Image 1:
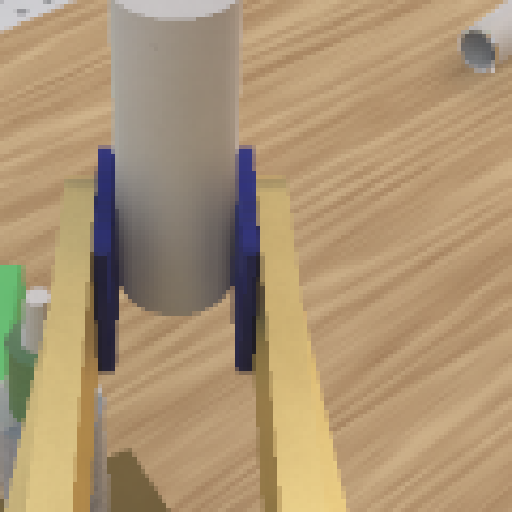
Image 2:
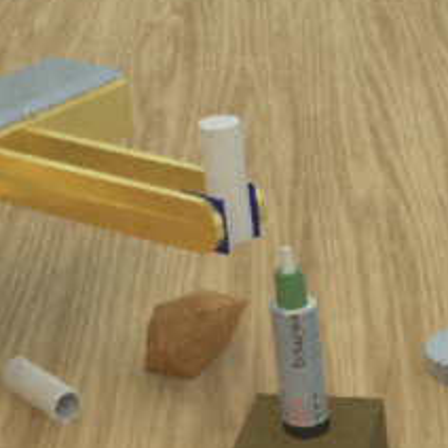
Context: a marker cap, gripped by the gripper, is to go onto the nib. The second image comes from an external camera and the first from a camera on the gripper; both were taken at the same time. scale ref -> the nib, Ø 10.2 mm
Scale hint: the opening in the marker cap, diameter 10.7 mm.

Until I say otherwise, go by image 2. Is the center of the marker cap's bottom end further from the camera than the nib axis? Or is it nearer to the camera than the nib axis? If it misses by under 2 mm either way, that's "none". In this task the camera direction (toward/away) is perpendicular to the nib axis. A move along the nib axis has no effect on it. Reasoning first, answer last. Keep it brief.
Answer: Image 2: leading end at [232, 236], nib at [286, 248]
Image 1: leading end at [175, 278], nib at [37, 296]
Let g be the gap along the axis, d the offset away from image 2's camera, and s the offset to the right in image 2
s ≈ -16.3 mm
In image 2 it looks 5.2 mm out along the axis: 0.92 g + 0.4 d + 0.01 s = 5.2
In image 1 it looks 15.8 mm across the axis (right is positive): -0.82 d - 0.57 s = 15.8
Solving: g = 9.3 mm, d = -7.9 mm
Answer: nearer
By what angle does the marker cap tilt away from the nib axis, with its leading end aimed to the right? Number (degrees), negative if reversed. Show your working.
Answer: Leading end at [232, 236]
30 mm back along its center line: [221, 146]
If it were straight, that would be at [221, 147]
The difference has a component of 0.1 px to the right
At about 3.21 px/mm, that's 0.1 / 3.21 = 0.0 mm
Its rear end leans asin(0.0 / 30) = 0° that way
Answer: 0
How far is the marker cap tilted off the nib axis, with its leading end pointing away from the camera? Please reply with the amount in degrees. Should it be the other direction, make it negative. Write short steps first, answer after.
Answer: If it were straight, the marker cap would be seen about 67° from end-on
It's seen about 67° from end-on
Its rear end leans 67 - 67 = 0°
Answer: 0
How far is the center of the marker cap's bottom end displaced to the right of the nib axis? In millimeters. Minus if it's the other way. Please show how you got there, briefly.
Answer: Leading end at [232, 236], nib at [286, 248]
Gap along the axis ≈ 9.2 mm
Pushed straight on, it lands at [236, 263]
Its miss has a component of 51.5 px to the left
Scale that way ≈ 3.15 px/mm
Offset = 51.5 / 3.15 = 16.3 mm
Answer: -16.3
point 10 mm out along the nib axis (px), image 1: [31, 234]
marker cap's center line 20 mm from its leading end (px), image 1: [175, 137]
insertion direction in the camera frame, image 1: [0.00, 0.75, 0.66]
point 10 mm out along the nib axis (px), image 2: [282, 219]
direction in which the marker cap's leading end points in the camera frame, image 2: [0.14, 0.97, 0.22]
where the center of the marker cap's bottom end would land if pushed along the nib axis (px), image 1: [175, 334]
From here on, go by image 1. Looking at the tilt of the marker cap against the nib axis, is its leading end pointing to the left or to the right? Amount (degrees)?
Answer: 0°
